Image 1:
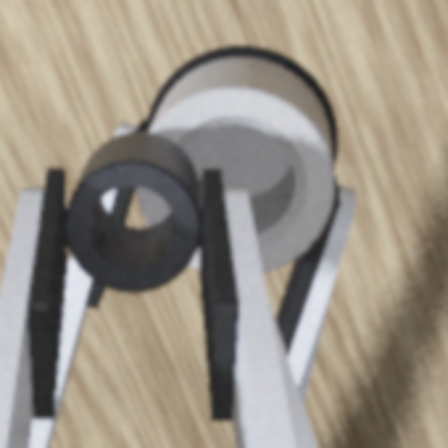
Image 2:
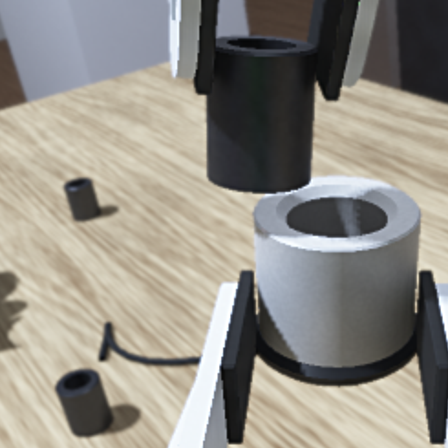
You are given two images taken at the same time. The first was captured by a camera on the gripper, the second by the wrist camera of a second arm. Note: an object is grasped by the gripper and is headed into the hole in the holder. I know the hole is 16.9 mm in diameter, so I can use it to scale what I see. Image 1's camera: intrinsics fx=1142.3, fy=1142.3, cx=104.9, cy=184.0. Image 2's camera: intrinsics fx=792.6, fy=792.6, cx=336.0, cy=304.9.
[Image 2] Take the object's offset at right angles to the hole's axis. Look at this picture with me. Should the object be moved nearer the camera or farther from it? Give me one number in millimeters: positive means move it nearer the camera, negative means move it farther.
-1.8 mm
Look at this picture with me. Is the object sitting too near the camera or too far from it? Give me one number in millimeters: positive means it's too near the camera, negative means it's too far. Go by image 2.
+1.8 mm
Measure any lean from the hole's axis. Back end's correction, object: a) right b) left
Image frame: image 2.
b
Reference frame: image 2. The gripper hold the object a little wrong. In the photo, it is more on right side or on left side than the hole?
Left side
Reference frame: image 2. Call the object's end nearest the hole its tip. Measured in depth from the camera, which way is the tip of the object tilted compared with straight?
Toward the camera
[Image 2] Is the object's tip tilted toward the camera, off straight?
Yes.
